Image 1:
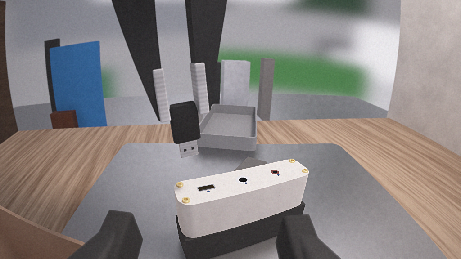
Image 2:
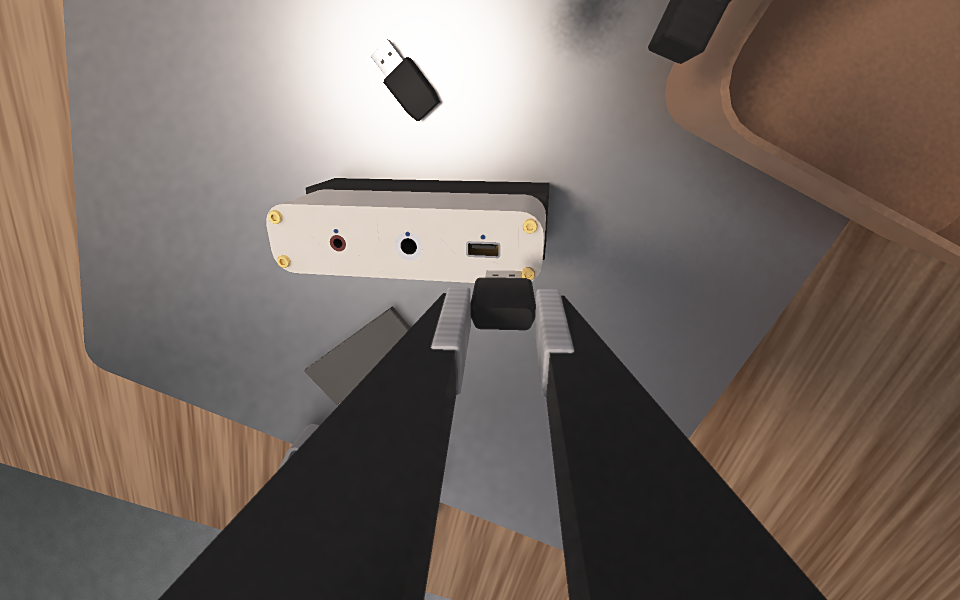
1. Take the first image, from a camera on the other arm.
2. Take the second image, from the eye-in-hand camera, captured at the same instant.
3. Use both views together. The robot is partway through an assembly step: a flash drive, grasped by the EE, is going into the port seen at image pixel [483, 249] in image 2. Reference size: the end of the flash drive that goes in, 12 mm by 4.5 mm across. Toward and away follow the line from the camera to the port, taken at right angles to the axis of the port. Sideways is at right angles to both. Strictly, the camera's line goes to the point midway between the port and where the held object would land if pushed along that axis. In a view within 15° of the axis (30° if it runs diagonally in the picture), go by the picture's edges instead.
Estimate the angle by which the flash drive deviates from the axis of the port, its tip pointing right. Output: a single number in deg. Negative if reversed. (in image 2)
-4

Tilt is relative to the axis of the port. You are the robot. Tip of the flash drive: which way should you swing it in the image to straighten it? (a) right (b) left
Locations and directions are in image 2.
a

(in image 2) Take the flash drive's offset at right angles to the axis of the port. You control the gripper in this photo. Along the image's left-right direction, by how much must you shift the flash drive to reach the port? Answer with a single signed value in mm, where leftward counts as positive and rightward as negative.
+10.9 mm

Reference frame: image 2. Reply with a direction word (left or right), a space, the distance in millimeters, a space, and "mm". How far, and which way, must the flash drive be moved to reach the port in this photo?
left 10.9 mm

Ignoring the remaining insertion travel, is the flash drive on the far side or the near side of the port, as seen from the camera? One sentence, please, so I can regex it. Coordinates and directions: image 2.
It is on the near side.

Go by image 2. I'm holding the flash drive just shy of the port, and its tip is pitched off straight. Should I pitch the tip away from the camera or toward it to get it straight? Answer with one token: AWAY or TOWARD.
TOWARD

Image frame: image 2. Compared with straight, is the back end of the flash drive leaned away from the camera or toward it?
Toward the camera
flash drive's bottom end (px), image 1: (189, 154)
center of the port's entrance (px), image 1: (206, 187)
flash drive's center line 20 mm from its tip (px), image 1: (185, 128)
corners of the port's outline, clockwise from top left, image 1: (197, 187), (212, 184), (215, 187), (199, 191)
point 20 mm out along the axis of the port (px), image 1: (205, 165)
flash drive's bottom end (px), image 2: (503, 276)
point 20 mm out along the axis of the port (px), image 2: (474, 265)
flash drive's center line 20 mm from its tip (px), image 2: (503, 297)
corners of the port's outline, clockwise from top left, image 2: (467, 243), (498, 244), (498, 256), (468, 254)
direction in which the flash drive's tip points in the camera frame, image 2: [0.06, -0.35, 0.93]
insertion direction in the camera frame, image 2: [0.16, -0.39, 0.91]
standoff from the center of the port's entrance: 31.1 mm
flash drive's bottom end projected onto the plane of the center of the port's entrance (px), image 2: (512, 249)
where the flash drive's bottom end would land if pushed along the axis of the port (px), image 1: (191, 191)

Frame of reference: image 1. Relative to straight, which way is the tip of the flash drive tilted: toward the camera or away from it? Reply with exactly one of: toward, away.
away

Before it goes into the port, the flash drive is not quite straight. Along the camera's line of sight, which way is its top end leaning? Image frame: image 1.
Toward the camera

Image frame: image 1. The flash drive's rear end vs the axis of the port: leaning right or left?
left

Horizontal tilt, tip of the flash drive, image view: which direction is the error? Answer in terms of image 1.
Right
